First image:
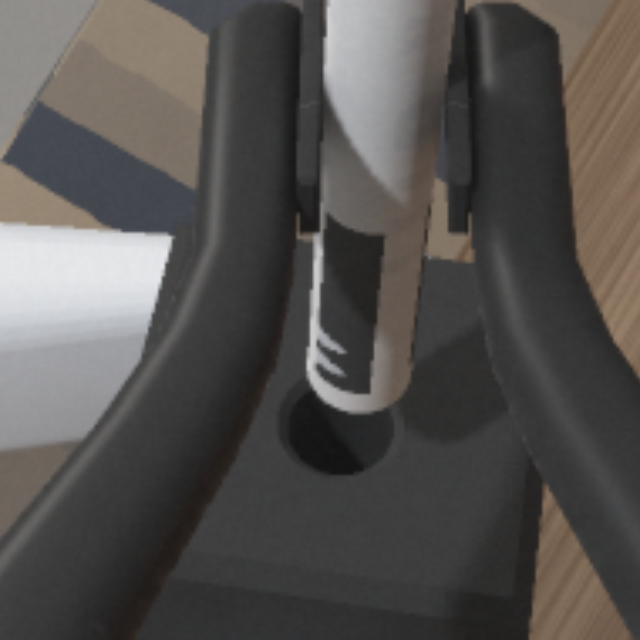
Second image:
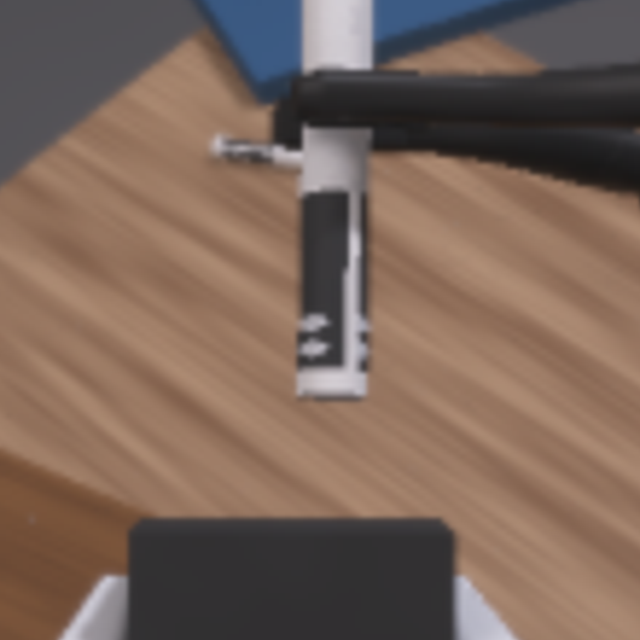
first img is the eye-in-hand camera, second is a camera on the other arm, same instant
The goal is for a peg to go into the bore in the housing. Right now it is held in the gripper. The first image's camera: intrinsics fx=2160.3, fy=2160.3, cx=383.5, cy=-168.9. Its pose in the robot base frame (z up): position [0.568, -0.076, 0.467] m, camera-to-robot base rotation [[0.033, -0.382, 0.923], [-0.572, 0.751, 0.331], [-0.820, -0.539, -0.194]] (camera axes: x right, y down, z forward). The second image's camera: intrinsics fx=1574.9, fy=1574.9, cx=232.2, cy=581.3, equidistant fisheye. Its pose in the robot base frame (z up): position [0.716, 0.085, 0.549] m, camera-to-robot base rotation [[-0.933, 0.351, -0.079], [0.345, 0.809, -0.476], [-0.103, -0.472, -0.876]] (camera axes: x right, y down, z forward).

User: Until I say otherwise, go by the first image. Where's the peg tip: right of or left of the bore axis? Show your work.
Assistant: Leading end at [359, 366], bore at [341, 421]
Gap along the axis ≈ 11.9 mm
Pushed straight in, it lands at [356, 461]
Its miss has a component of 16.5 px right
Scale that way ≈ 14.01 px/mm
Offset = 16.5 / 14.01 = 1.2 mm
=> right
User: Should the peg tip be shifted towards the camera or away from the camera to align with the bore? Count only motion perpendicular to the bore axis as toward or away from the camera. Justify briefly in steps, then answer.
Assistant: The first image: leading end at [359, 366], bore at [341, 421]
The second image: leading end at [332, 396], bore at [303, 516]
Let g be the gap along the axis, d the offset away from the first image's camera, and s the offset to the right in the first image
s ≈ 1.2 mm
In the first image it looks 3.6 mm out along the axis: 0.53 g + 0.85 d - 0.01 s = 3.6
In the second image it looks 11.9 mm out along the axis: 1.0 g = 11.9
Solving: g = 11.9 mm, d = -3.2 mm
=> away
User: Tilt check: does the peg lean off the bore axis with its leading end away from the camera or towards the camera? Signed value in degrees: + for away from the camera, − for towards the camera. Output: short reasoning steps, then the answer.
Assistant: If it were straight, the peg would be seen about 33° from end-on
It's seen about 32° from end-on
Its tail end leans 33 - 32 = 1° towards the camera, so its leading end points away from the camera
=> 1
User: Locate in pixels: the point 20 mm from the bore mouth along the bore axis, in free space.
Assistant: [344, 255]
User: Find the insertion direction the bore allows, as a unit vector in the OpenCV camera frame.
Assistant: [-0.02, 0.73, 0.68]
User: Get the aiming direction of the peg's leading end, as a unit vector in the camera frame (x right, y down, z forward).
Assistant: [-0.06, 0.71, 0.70]
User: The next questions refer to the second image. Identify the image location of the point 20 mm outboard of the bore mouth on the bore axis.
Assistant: [303, 314]
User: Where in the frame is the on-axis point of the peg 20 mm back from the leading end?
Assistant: [335, 201]
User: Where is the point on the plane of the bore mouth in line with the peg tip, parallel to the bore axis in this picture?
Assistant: [332, 516]
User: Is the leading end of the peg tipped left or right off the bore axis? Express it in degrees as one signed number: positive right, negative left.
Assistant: -1
